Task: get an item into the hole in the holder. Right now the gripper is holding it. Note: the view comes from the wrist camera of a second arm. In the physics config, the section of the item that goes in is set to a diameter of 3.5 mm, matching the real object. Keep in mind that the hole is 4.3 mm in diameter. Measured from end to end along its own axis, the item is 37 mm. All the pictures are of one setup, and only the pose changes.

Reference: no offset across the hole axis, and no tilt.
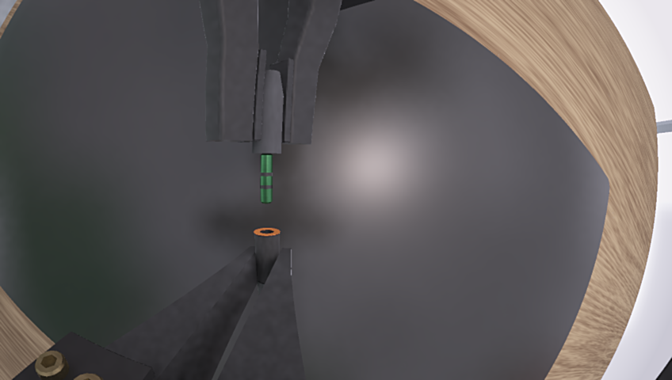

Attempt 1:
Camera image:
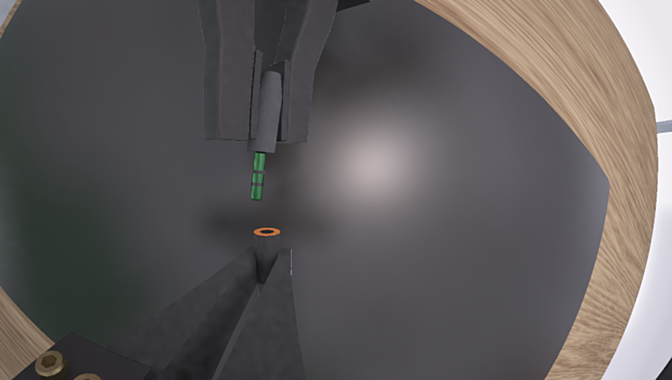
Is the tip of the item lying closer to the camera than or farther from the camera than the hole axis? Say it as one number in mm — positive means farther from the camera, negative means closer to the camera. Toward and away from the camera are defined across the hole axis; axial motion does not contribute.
2.1
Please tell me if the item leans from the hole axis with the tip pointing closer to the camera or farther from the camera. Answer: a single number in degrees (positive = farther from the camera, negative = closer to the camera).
-1
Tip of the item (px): (256, 199)
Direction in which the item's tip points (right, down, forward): [-0.12, 0.99, 0.09]

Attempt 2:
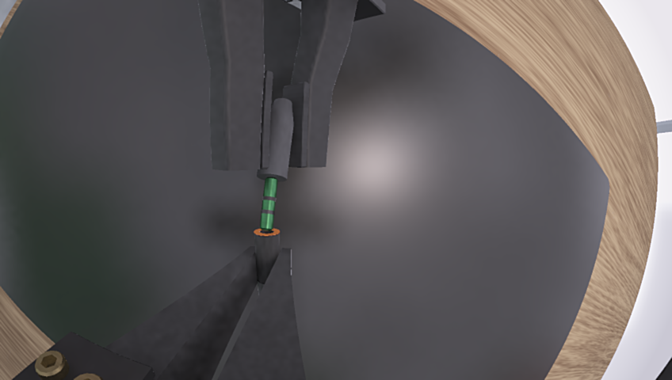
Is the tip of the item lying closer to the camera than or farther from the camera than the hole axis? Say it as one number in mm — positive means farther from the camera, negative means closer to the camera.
-8.3
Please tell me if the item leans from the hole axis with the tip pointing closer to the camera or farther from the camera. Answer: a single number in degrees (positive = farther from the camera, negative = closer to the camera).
-19
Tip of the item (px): (266, 230)
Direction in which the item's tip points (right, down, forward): [-0.06, 0.97, -0.22]
